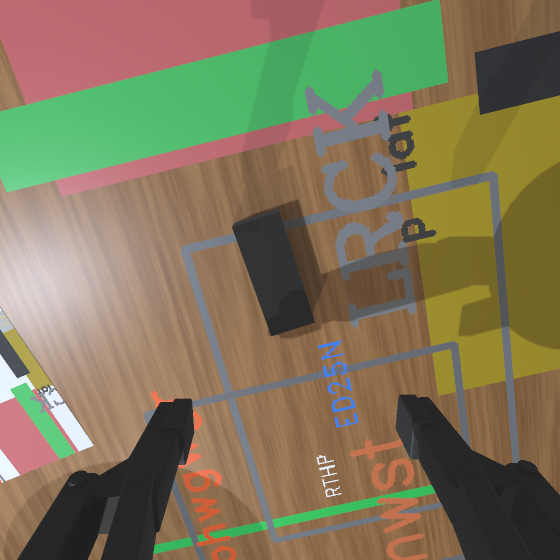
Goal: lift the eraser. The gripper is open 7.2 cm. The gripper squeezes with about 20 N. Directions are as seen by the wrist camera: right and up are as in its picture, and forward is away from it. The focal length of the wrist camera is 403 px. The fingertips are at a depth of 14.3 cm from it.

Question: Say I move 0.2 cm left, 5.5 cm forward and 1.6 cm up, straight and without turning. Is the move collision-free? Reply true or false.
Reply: false

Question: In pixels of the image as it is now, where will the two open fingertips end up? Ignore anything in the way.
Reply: (213, 345) and (360, 343)
